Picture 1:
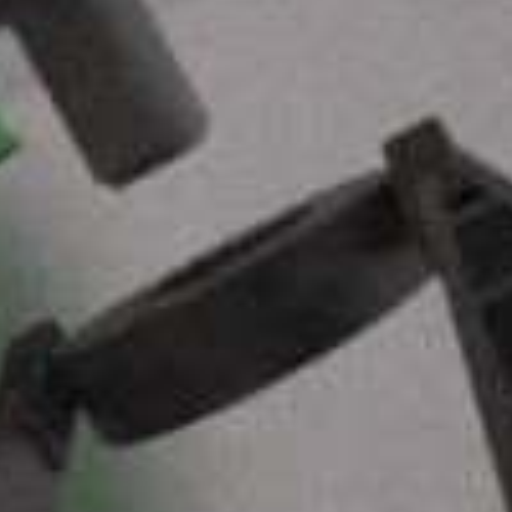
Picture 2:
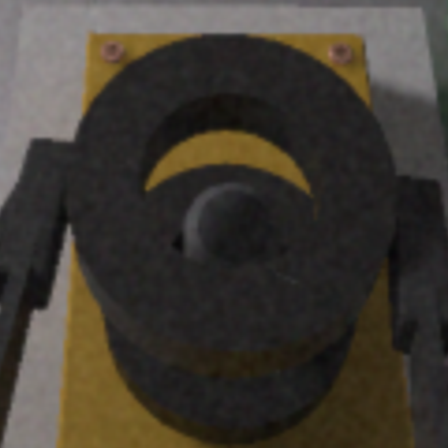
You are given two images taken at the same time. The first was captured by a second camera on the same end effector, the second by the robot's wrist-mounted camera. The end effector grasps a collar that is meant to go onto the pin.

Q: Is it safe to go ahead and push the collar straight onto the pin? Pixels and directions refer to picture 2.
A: Yes. It's lined up and straight, so push it straight on.
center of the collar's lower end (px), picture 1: (218, 259)
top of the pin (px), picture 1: (161, 166)
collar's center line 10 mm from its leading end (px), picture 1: (263, 339)
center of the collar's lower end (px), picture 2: (228, 211)
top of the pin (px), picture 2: (234, 225)
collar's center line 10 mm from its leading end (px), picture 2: (230, 179)
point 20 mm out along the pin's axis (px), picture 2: (240, 165)
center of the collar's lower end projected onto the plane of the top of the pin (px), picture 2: (225, 244)
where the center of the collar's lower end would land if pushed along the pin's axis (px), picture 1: (166, 164)
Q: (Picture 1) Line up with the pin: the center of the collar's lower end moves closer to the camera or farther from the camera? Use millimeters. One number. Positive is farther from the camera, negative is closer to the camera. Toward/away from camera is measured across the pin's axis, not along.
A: 3.1
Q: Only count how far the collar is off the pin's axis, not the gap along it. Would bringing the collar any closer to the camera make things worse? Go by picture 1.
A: Yes
